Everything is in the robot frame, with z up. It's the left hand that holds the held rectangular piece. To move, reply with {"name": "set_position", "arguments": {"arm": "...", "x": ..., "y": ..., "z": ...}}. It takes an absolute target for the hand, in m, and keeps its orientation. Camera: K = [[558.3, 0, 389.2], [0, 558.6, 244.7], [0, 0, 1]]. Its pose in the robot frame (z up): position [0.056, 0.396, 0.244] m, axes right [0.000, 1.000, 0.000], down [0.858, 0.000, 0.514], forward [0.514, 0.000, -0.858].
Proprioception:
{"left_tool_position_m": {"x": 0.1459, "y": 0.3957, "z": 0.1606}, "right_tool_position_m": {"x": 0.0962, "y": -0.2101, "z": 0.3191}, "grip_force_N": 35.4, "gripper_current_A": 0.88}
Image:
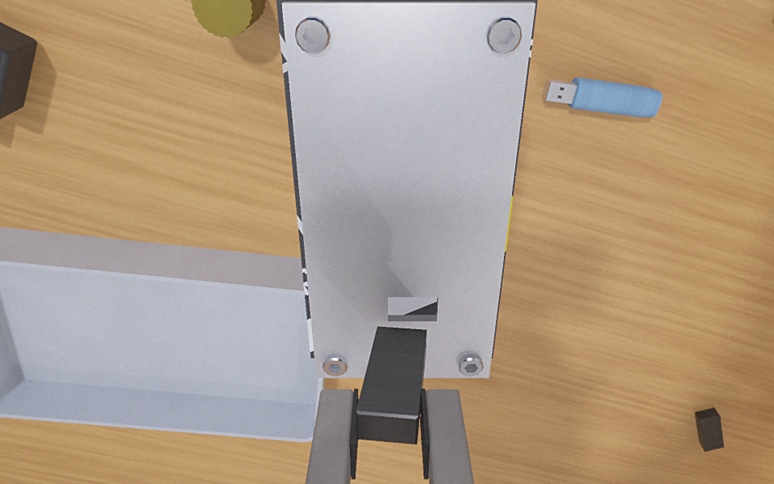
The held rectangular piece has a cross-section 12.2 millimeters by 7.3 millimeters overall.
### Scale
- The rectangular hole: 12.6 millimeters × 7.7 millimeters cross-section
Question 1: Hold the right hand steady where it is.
{"name": "set_position", "arguments": {"arm": "right", "x": 0.0962, "y": -0.2101, "z": 0.3191}}
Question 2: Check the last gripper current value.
0.88 A
